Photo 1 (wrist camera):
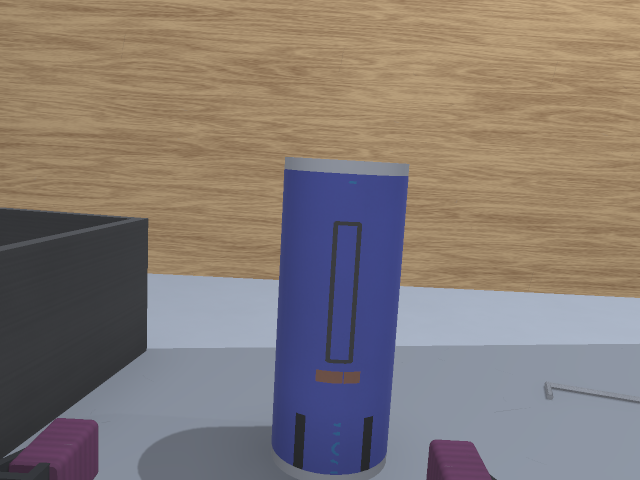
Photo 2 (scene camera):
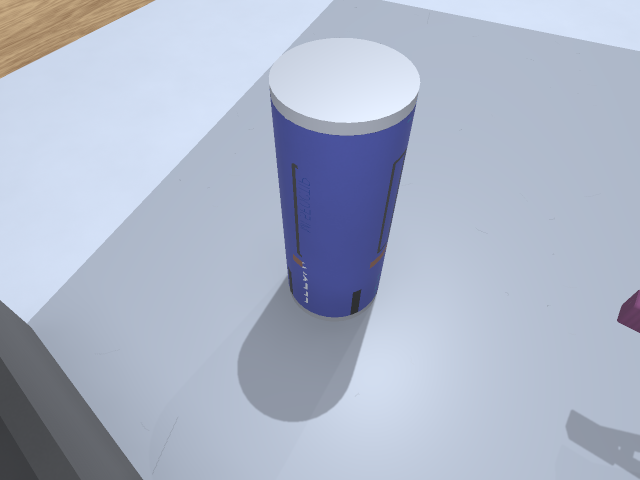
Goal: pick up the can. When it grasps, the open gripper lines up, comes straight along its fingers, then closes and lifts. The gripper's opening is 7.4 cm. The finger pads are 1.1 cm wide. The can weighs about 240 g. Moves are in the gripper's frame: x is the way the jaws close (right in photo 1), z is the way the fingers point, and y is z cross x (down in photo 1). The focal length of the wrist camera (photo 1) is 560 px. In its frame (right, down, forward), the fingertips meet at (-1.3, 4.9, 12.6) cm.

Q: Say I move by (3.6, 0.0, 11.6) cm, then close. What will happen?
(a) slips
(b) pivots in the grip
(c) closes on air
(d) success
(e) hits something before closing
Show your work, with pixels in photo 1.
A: Open fingertips: (289, 313) and (460, 323)
Their height above the table: 6.7 cm
Way in: a finger hits the can at (288, 306).
Answer: e
